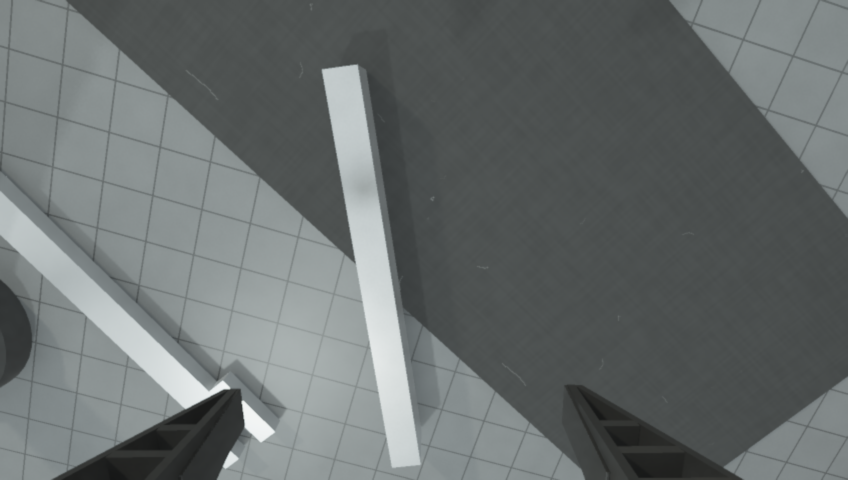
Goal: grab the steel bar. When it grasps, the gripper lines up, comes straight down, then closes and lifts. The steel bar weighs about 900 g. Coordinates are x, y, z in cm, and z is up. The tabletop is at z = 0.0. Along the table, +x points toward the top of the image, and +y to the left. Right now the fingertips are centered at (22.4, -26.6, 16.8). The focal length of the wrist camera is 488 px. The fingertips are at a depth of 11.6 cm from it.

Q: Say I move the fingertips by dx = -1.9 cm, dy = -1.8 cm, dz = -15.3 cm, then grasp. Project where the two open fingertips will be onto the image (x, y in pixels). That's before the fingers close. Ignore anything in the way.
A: (382, 274) and (520, 272)

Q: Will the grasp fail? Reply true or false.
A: true

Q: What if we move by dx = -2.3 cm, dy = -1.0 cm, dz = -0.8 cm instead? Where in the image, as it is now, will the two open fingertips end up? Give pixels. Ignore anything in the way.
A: (300, 464) and (587, 462)

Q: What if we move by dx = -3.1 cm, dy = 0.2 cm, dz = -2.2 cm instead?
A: (275, 453) and (529, 451)
